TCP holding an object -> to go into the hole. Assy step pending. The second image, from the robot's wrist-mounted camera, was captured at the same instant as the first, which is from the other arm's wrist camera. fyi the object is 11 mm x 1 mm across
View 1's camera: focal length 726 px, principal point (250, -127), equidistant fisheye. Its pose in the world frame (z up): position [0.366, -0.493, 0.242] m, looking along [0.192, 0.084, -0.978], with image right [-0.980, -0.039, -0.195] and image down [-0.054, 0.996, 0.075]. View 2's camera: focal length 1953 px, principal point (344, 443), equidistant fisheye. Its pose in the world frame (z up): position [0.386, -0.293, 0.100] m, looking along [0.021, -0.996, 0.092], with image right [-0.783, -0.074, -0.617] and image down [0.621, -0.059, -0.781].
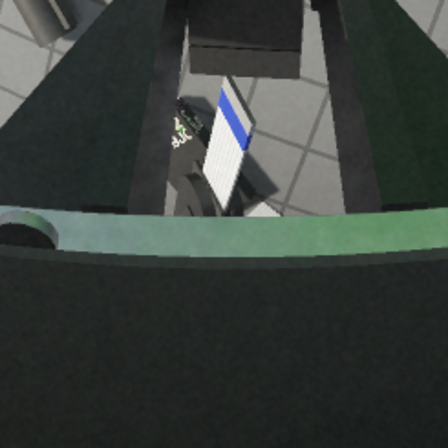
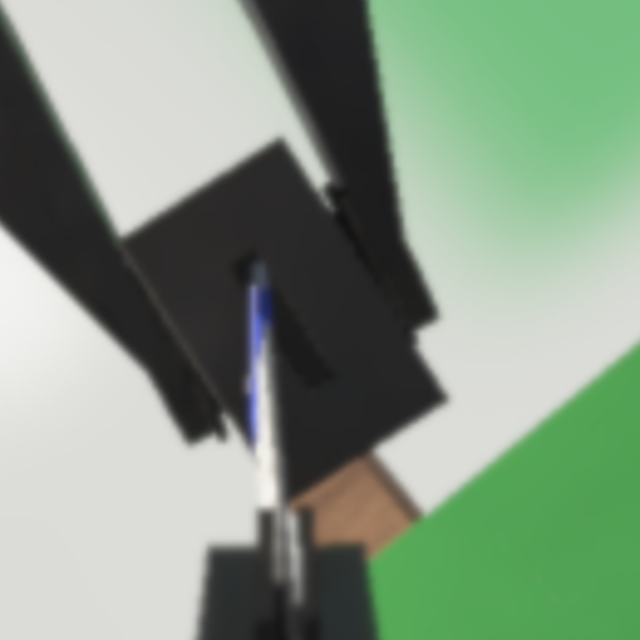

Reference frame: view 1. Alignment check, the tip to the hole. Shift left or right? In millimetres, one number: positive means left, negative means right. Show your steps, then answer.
Tip at (240, 98), hole at (252, 38)
Gap along the axis ≈ 11.6 mm
Pushed straight in, it lands at (240, 39)
Its miss has a component of 11.9 px left
Scale that way ≈ 5.96 px/mm
Offset = 11.9 / 5.96 = 2.0 mm
Final answer: -2.0
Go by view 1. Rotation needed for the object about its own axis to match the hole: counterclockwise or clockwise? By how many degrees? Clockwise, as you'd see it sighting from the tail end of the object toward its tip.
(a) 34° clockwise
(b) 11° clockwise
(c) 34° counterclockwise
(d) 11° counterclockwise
c
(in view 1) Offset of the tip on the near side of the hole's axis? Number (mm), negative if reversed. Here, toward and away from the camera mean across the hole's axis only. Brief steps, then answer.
Tip at (240, 98), hole at (252, 38)
Gap along the axis ≈ 11.6 mm
Pushed straight in, it lands at (240, 39)
Its miss has a component of 1.5 px to the near side
Scale that way ≈ 2.73 px/mm
Offset = 1.5 / 2.73 = 0.5 mm
Final answer: 0.5
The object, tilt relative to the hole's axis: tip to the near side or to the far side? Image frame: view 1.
Near side
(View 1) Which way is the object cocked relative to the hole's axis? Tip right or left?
Right
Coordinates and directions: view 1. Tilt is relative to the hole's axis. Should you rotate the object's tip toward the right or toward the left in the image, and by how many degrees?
Toward the left, 9°
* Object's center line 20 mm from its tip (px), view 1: (225, 152)
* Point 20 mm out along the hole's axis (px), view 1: (251, 135)
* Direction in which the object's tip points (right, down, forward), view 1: [0.16, -0.76, -0.63]
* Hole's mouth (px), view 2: (283, 320)
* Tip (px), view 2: (257, 327)
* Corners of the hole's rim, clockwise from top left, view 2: (233, 266), (255, 252), (333, 374), (310, 388)
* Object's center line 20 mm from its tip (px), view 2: (268, 458)
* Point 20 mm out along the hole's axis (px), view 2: (283, 323)
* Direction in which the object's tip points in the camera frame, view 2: [-0.08, -0.51, 0.86]
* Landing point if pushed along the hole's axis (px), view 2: (259, 325)
